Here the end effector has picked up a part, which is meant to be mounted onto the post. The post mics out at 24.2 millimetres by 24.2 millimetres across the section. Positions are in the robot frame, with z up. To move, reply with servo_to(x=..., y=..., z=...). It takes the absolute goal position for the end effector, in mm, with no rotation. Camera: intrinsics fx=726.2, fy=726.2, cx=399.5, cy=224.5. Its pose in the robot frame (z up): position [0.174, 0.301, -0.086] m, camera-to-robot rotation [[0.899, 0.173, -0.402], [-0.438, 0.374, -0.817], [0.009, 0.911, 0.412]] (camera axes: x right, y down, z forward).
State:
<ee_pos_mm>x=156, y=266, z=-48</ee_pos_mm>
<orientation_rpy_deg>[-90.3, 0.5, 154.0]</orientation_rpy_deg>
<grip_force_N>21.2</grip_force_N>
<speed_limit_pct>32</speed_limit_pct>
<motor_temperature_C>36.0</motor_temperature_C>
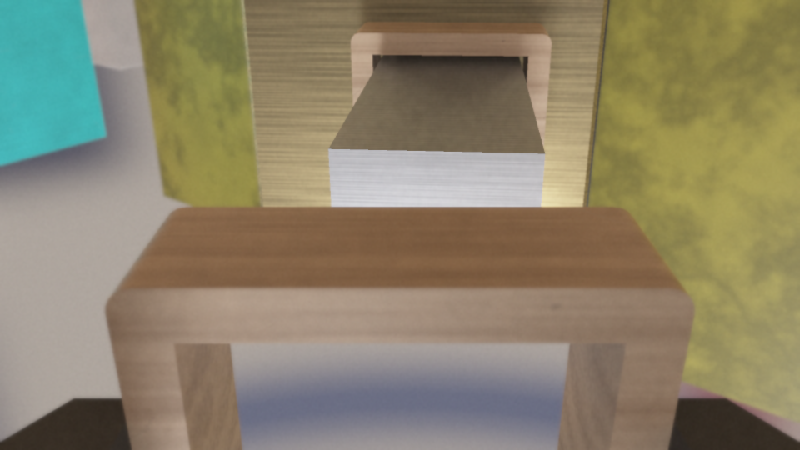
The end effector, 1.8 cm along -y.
servo_to(x=156, y=248, z=-48)
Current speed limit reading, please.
32%
